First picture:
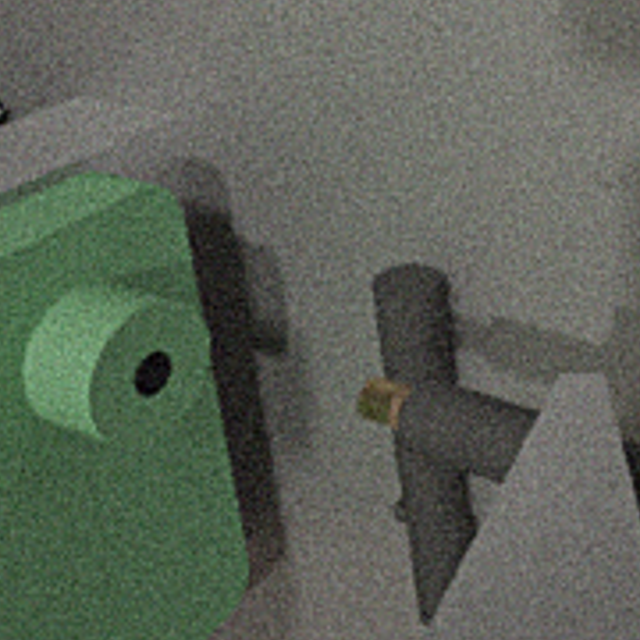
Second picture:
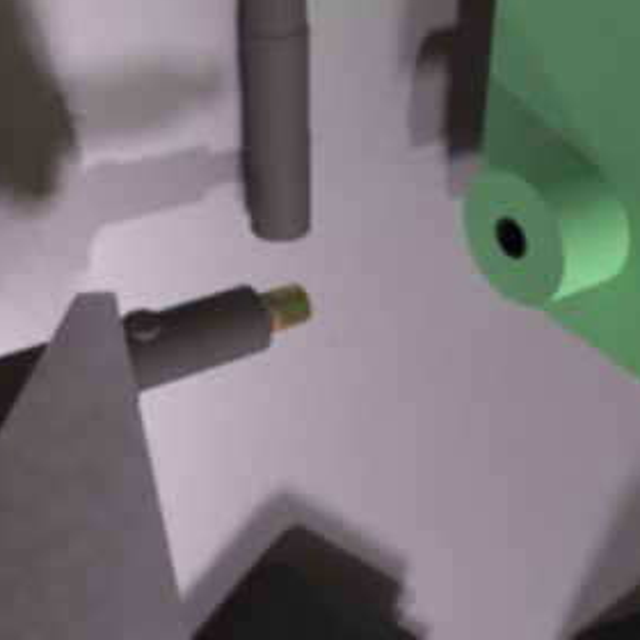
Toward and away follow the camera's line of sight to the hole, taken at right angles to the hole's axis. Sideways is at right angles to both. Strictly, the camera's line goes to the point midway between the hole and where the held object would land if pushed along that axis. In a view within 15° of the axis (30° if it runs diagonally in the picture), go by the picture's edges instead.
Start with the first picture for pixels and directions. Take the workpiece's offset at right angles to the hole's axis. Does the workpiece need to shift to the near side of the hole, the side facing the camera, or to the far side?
near
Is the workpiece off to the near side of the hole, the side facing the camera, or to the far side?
far
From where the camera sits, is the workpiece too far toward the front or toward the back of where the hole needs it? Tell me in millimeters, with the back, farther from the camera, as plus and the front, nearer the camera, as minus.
+1.3 mm
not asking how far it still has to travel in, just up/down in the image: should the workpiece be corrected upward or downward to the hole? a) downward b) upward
a
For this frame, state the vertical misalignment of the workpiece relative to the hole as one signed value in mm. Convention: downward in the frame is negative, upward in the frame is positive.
+4.9 mm
